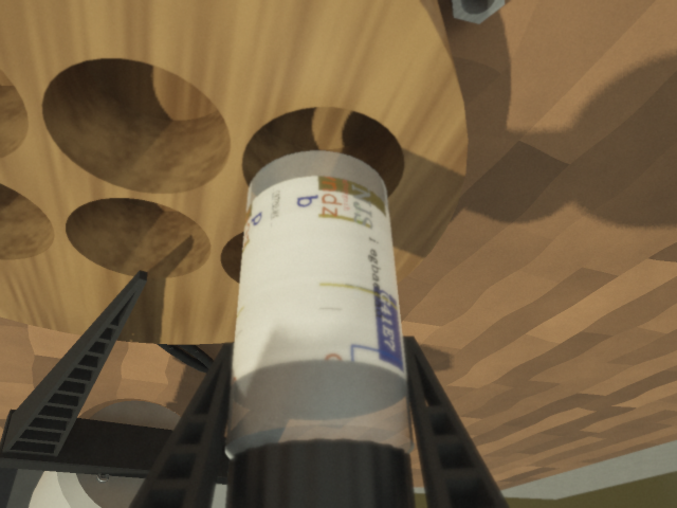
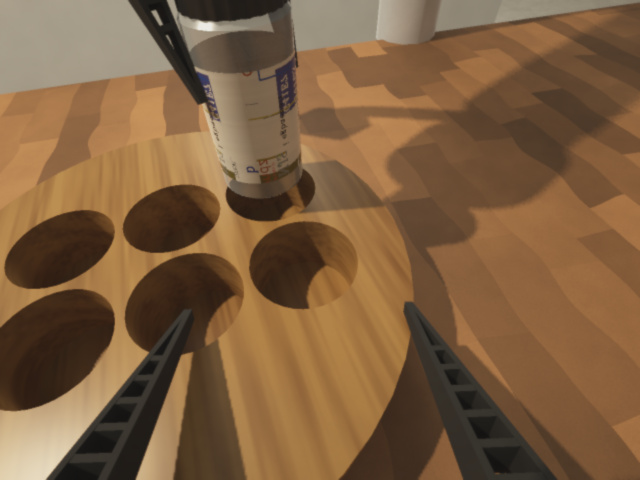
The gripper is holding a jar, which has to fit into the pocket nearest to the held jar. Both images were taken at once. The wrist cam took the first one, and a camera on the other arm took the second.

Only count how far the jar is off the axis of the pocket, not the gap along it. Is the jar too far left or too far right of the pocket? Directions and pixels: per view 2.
left

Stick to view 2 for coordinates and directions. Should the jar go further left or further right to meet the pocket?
right

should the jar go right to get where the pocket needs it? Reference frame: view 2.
yes
